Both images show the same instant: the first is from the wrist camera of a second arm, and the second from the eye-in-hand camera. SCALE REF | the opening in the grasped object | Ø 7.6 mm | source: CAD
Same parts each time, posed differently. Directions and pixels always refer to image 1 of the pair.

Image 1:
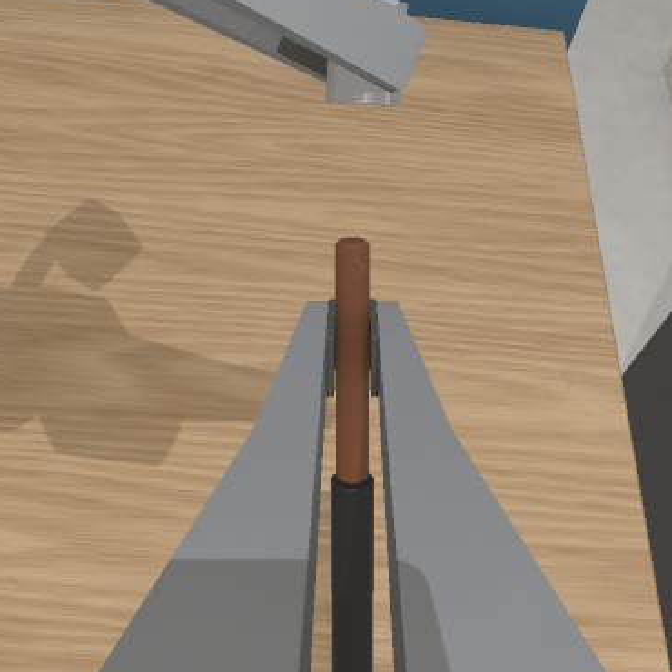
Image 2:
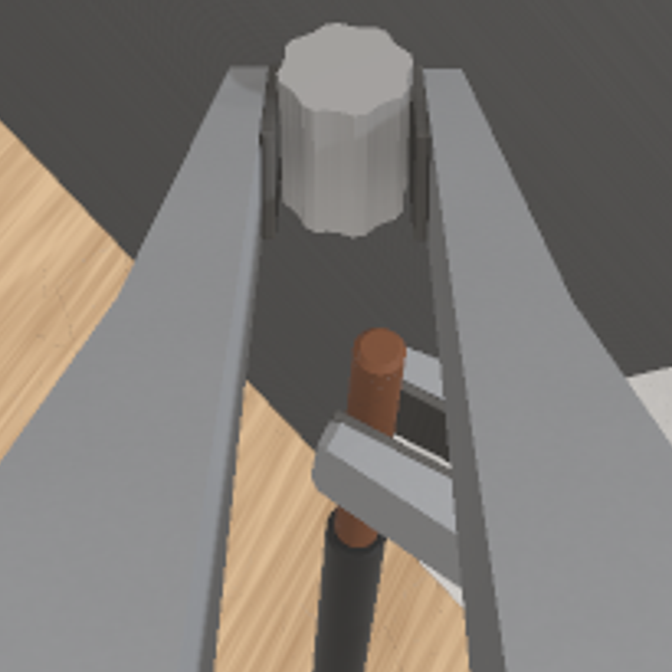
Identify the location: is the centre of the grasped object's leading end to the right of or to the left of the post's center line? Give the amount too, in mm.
Right, 2 mm
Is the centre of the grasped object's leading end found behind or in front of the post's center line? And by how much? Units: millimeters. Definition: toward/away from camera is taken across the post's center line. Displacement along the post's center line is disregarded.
Behind, 8 mm
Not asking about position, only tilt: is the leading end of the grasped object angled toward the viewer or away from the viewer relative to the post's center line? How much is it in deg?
Toward, 5 deg
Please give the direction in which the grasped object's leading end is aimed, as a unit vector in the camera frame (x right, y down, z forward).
[-0.06, 0.98, 0.17]

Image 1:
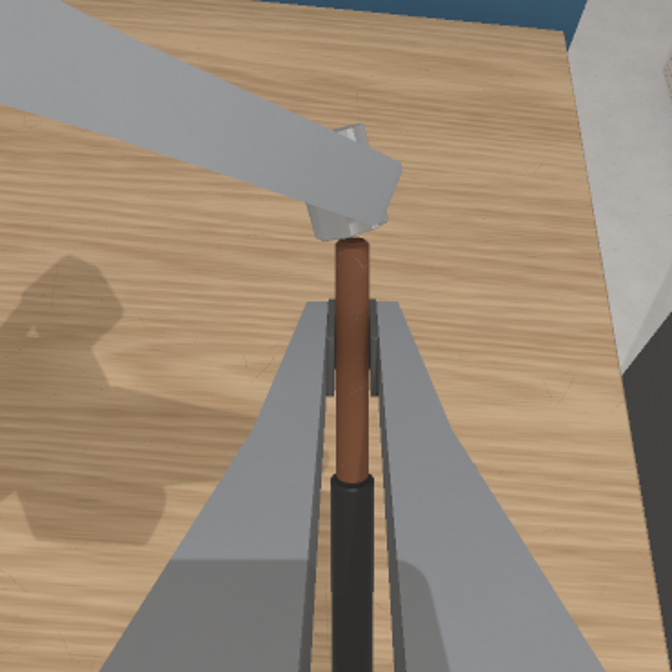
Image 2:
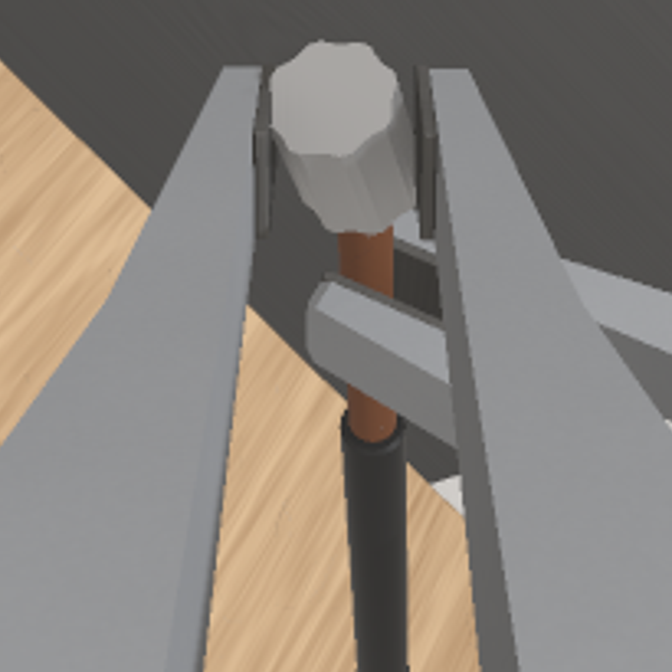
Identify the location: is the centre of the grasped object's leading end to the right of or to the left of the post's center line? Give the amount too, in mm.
0 mm
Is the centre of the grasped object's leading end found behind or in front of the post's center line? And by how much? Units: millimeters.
0 mm
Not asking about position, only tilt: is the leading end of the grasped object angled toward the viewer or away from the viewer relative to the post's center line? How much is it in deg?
Toward, 3 deg
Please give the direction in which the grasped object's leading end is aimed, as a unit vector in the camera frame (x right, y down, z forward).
[0.26, 0.94, 0.21]
